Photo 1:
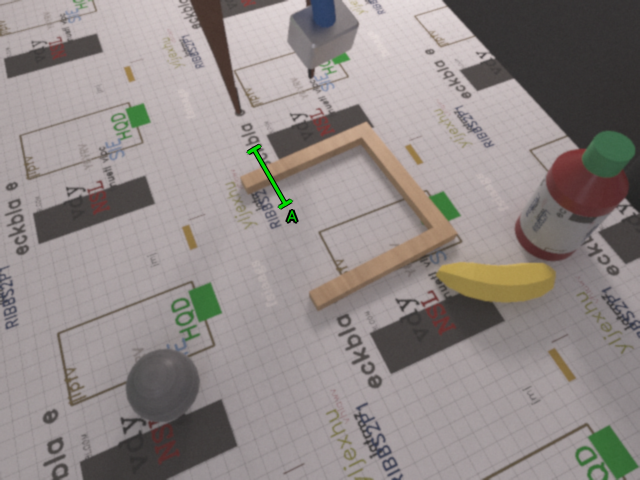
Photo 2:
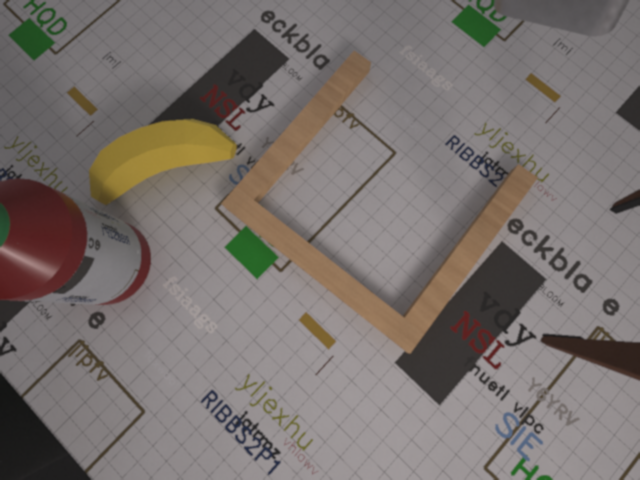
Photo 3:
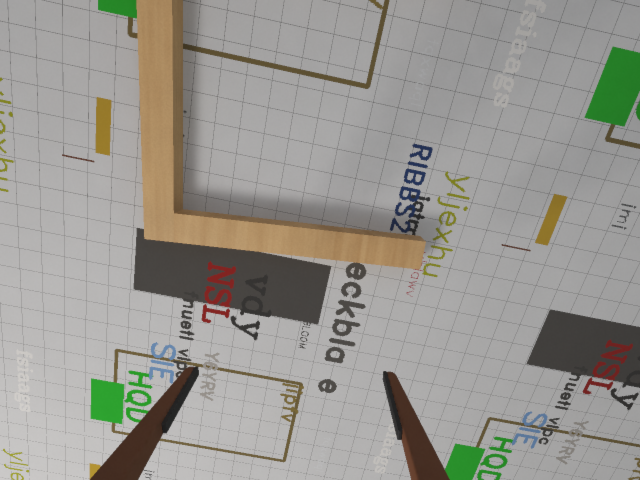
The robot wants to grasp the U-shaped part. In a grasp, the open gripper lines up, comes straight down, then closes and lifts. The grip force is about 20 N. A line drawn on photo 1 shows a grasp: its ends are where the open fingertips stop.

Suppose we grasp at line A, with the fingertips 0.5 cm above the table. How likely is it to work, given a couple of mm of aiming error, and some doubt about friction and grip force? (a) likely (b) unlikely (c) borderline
a

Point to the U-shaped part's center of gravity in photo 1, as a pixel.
[362, 198]
